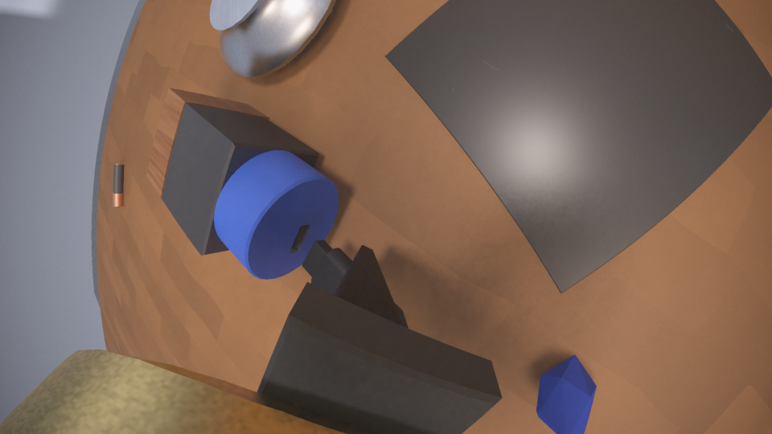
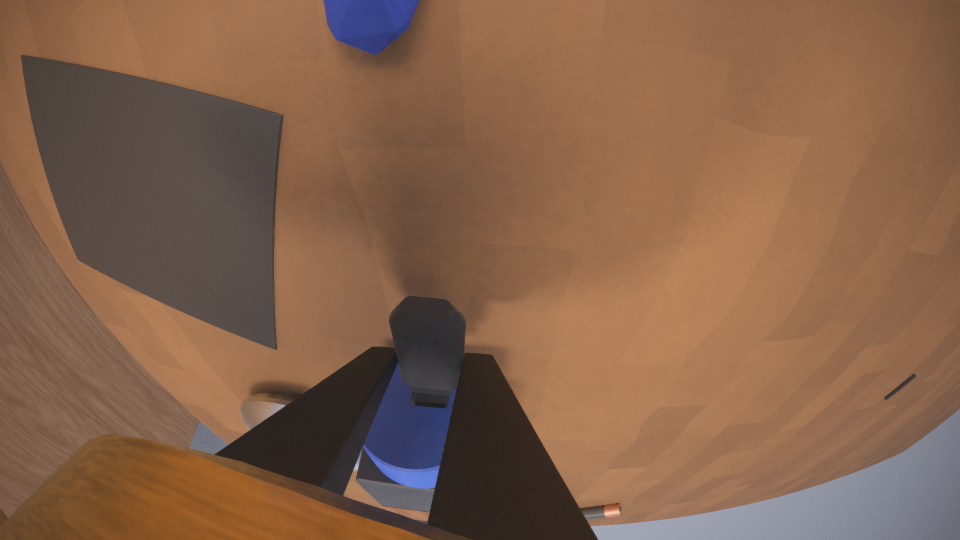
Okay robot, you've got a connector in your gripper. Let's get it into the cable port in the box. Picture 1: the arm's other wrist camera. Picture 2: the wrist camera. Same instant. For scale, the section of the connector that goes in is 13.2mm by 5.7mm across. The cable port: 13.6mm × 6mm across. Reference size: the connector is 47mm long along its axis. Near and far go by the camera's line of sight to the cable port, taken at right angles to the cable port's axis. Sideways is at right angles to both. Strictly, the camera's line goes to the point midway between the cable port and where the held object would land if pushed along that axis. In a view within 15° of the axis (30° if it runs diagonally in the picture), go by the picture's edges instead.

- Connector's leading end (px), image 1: [312, 252]
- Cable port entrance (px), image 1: [299, 239]
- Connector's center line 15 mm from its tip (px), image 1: [336, 279]
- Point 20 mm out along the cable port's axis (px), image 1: [335, 269]
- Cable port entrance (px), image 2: [429, 399]
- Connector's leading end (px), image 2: [432, 386]
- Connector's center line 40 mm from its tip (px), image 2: [427, 322]
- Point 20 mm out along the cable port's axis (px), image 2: [422, 369]
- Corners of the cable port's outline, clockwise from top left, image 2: [411, 390], [449, 393], [447, 408], [409, 405]
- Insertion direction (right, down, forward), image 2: [0.00, 0.72, 0.69]
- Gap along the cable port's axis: 7.2 mm
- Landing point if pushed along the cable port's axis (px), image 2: [434, 396]
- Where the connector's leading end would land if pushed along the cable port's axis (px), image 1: [300, 242]
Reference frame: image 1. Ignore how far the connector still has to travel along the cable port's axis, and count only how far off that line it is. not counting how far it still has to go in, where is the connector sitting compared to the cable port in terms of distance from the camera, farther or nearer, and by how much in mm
farther, 2.0 mm
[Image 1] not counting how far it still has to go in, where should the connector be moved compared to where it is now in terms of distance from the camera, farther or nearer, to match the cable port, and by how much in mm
nearer, 2.0 mm
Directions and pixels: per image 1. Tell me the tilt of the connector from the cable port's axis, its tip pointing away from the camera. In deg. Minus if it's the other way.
+1.6
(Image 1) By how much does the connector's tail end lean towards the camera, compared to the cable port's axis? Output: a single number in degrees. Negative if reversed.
+1.6
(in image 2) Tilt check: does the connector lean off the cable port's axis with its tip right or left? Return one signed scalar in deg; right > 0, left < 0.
-2.7
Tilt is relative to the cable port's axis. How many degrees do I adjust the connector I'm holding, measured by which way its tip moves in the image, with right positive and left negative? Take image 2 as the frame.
2.7°
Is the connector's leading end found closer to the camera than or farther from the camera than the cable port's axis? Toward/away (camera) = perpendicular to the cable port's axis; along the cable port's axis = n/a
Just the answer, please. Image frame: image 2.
Farther
